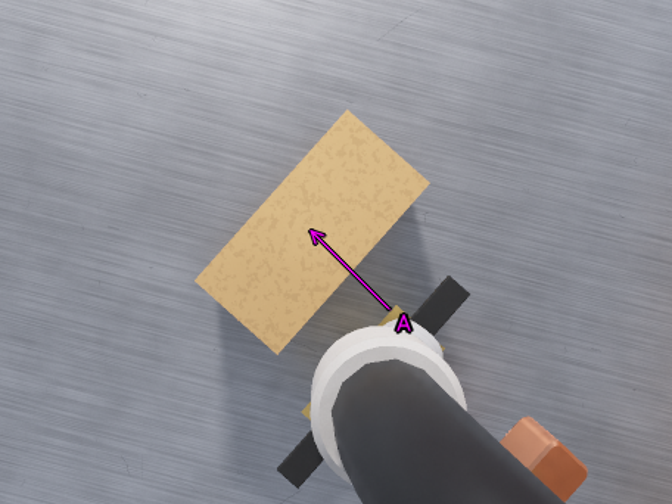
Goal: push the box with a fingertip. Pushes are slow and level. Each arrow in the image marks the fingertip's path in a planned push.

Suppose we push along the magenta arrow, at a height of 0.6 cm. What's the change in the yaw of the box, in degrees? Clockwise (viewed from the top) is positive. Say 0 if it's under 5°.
0
